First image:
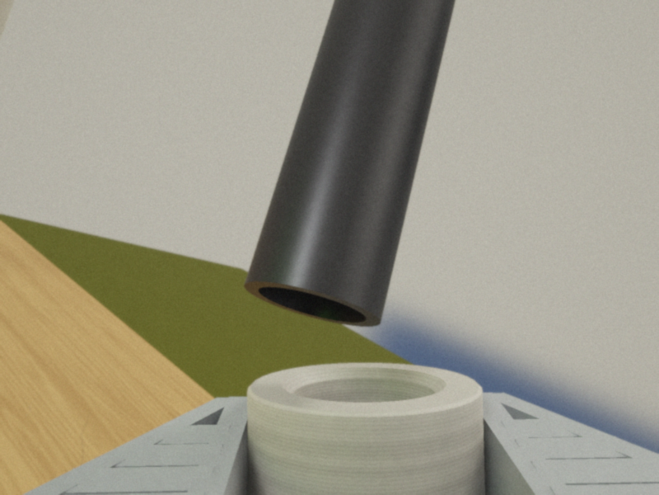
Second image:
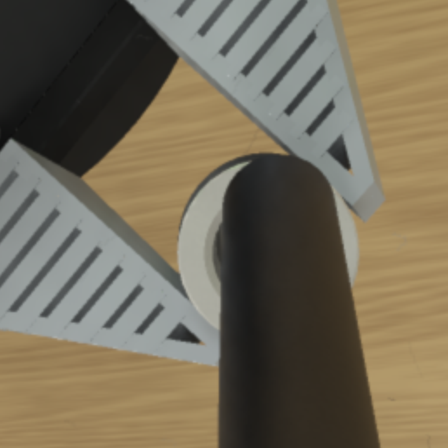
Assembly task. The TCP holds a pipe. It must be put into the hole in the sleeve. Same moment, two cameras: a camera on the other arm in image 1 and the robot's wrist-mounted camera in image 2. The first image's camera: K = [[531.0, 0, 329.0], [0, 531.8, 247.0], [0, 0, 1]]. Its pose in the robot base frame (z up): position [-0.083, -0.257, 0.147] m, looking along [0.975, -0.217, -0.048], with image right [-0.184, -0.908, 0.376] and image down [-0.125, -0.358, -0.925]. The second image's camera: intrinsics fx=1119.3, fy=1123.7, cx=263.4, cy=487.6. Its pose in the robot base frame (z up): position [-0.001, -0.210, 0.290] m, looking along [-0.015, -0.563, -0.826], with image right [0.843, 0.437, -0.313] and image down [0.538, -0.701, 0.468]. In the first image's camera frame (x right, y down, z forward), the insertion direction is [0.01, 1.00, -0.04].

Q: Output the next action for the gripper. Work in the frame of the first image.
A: Tilt the pipe's rear end 15° left and 15° towards the camera, pivoting on its tip. Shift the pipe 6.0 mm right and 3.7 mm away from the camera. Then guide it straight in.
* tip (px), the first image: (312, 305)
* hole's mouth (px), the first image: (363, 382)
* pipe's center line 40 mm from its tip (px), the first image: (387, 29)
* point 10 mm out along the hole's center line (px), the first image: (361, 300)
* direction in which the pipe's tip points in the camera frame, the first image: [-0.25, 0.92, -0.29]
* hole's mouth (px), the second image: (268, 254)
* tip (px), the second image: (279, 209)
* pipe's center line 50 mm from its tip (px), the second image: (294, 396)
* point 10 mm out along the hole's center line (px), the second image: (269, 259)
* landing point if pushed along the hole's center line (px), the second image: (277, 208)
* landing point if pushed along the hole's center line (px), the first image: (313, 389)
